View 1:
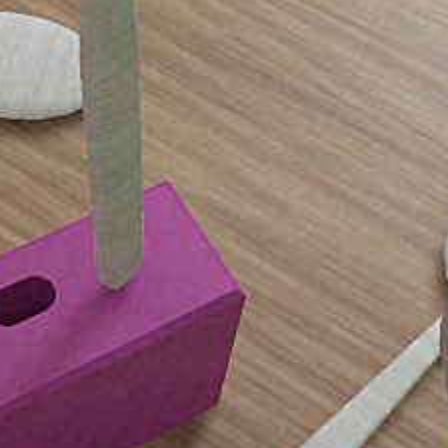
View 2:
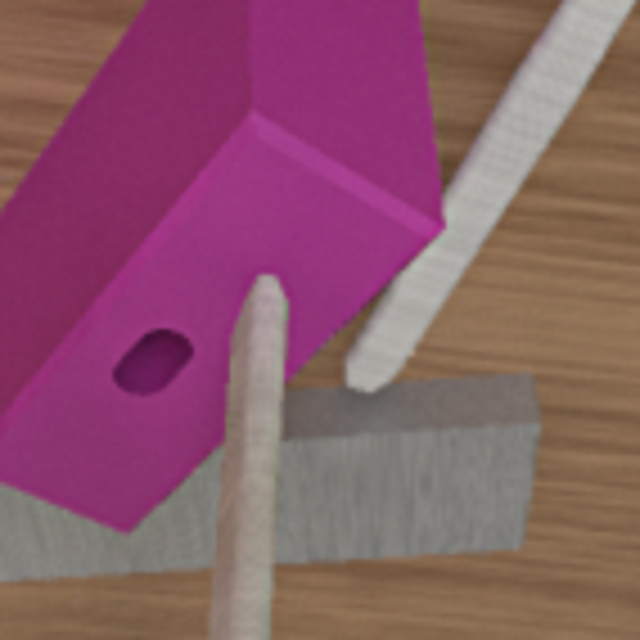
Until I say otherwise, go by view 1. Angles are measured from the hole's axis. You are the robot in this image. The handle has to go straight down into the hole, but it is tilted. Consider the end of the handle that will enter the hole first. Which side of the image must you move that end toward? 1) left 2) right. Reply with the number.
1

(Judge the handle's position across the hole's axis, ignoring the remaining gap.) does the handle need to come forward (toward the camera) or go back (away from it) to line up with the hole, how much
forward, 4 mm

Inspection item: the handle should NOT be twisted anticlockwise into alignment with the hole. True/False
True

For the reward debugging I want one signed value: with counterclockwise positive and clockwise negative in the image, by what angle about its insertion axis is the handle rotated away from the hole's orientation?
14°

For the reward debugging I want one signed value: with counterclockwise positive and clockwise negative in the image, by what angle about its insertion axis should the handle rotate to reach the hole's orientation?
-14°

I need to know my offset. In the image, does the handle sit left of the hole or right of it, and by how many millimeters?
Right of it, 15 mm

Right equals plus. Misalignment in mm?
15 mm
